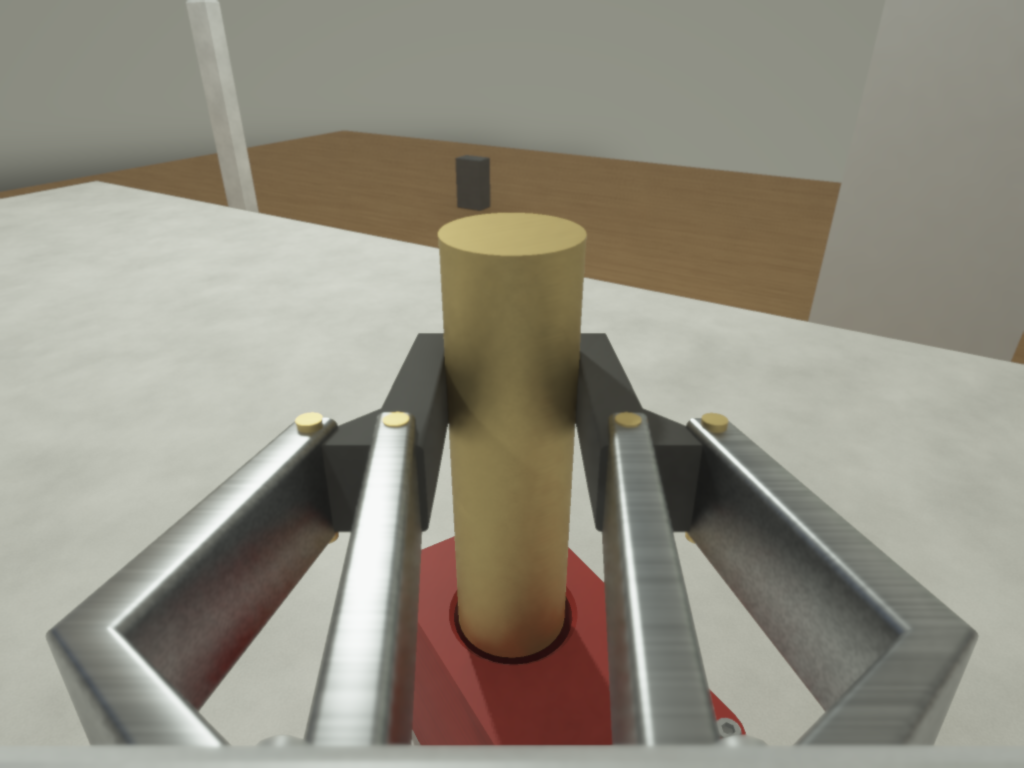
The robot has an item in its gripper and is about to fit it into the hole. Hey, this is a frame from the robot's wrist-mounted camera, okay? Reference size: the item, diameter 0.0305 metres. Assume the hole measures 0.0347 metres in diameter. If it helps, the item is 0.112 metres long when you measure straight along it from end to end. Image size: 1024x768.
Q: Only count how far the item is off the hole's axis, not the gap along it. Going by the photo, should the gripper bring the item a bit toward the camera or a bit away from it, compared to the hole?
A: A bit away from the camera, 2.0 mm.
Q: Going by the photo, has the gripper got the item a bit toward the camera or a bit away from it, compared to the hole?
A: A bit toward the camera, 2.0 mm.
